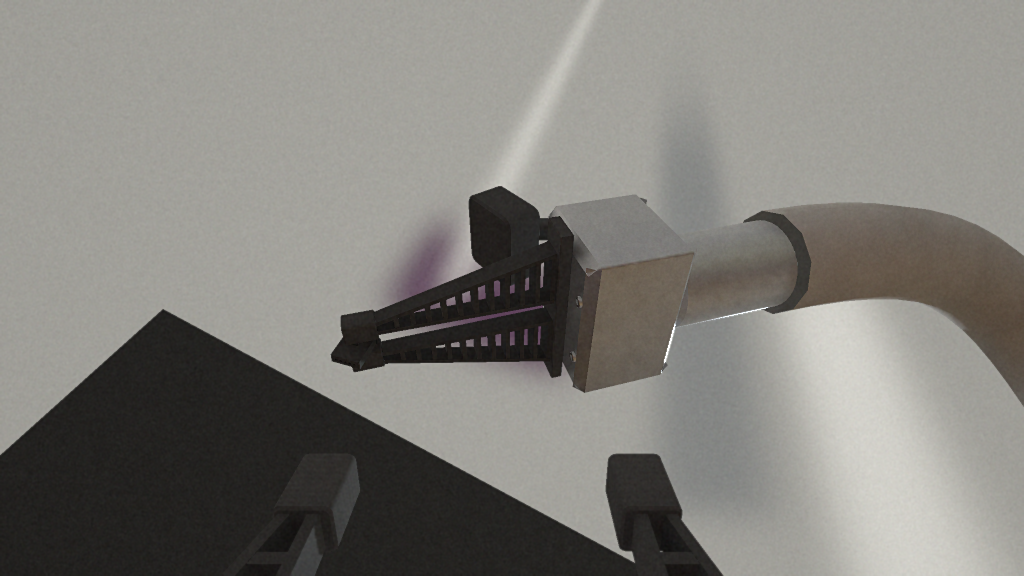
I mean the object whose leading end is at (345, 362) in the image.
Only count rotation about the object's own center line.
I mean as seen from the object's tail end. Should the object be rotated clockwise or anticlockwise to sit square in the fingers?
Clockwise
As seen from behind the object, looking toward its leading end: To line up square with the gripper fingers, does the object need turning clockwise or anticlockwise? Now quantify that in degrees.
8° clockwise
